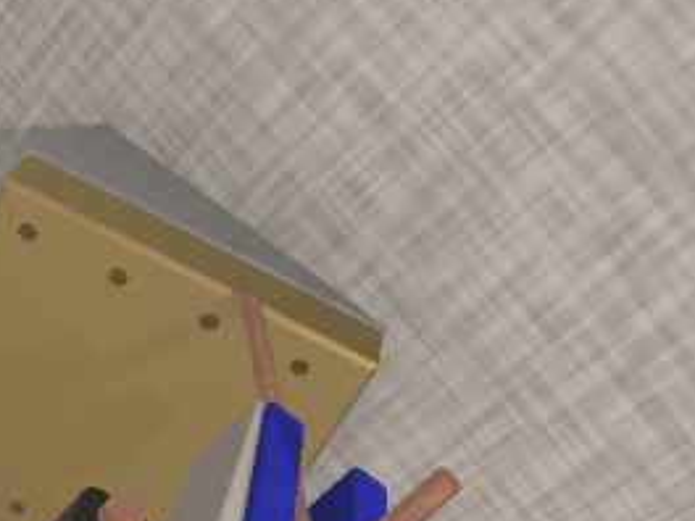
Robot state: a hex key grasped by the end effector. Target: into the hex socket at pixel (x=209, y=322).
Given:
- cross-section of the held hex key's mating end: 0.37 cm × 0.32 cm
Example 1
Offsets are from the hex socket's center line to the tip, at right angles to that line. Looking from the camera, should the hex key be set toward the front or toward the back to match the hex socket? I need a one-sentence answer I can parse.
It should be set toward the back.
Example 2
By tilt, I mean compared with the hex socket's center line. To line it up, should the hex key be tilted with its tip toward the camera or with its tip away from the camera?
Tilt it 2° with its tip away from the camera.
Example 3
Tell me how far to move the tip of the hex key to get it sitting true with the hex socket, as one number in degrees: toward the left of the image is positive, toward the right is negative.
-15°
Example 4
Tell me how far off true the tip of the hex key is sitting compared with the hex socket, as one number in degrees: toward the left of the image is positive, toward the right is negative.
15°
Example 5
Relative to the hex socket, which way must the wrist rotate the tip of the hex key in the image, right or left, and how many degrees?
Right, 15 degrees
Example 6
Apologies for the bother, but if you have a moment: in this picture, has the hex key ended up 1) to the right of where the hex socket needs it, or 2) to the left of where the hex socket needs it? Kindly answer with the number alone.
1
